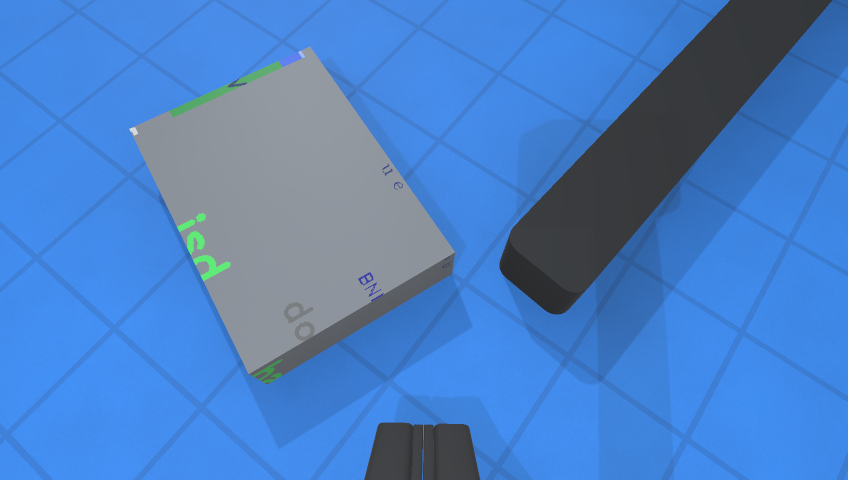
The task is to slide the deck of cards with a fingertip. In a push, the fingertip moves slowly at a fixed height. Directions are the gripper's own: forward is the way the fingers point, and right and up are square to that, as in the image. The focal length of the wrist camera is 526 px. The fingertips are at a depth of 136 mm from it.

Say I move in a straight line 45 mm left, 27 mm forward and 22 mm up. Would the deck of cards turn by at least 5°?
Yes.
